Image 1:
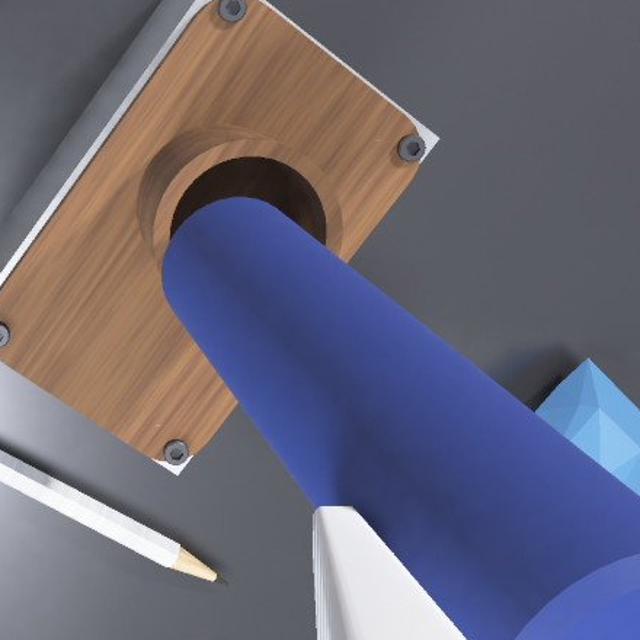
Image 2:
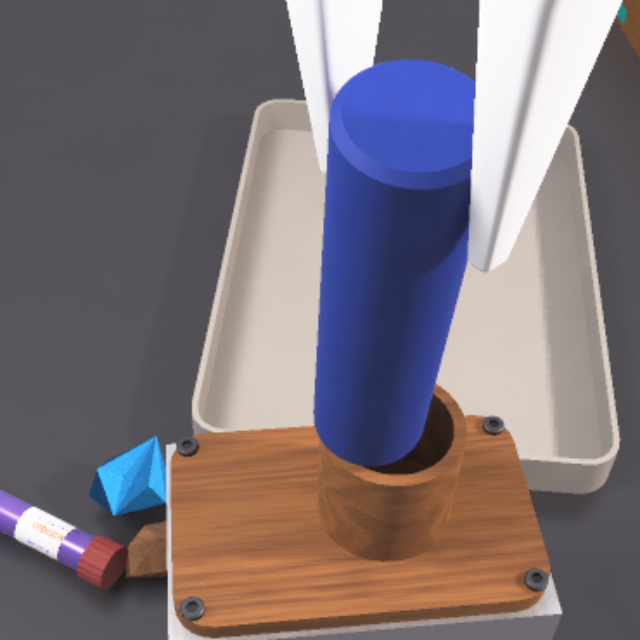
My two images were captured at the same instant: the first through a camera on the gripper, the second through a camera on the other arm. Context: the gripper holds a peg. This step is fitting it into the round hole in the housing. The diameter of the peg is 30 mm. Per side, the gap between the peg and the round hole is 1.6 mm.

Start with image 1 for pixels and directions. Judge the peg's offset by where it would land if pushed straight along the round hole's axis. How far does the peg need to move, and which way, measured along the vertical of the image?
5.2 mm toward the top
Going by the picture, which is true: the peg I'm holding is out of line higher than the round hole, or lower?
lower
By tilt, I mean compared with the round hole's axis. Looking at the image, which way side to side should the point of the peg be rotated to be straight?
Right
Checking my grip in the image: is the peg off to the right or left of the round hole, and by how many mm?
Left, 4.7 mm
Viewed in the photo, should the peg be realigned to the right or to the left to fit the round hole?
Right
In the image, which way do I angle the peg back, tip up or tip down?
Tip down
